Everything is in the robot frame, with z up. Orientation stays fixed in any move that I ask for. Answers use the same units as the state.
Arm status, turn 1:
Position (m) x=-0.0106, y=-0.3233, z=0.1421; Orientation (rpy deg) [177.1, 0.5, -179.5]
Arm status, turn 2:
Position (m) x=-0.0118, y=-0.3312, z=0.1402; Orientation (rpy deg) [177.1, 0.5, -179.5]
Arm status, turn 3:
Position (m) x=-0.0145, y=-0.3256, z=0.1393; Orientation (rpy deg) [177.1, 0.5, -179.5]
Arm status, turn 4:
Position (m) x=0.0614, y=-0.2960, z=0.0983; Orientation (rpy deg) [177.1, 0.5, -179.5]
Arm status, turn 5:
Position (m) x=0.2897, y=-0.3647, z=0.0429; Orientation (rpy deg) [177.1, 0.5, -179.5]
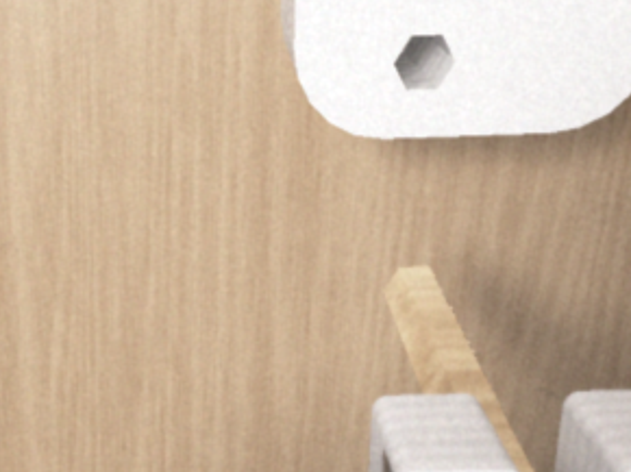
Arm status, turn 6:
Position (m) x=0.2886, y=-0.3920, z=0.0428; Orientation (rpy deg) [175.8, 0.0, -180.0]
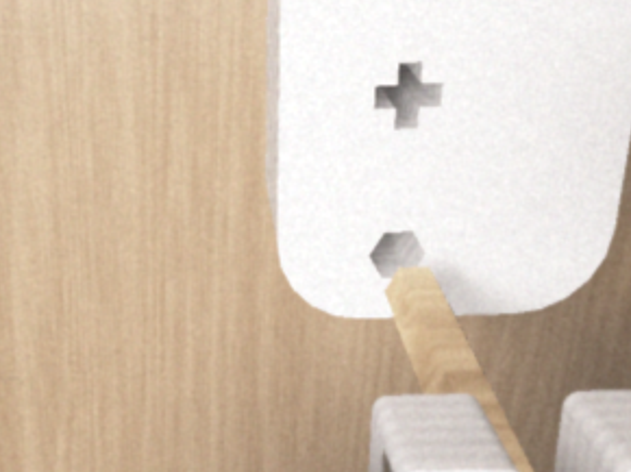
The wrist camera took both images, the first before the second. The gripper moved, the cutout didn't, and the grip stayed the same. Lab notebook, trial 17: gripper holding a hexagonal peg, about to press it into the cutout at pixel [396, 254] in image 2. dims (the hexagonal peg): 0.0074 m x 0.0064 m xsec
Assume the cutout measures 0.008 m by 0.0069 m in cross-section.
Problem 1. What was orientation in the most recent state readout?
[175.8, 0.0, -180.0]
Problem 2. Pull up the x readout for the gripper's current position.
0.2886 m
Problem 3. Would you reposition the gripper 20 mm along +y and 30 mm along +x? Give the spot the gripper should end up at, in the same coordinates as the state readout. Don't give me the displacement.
x=0.3186, y=-0.3720, z=0.0428
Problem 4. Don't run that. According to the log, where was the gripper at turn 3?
x=-0.0145, y=-0.3256, z=0.1393
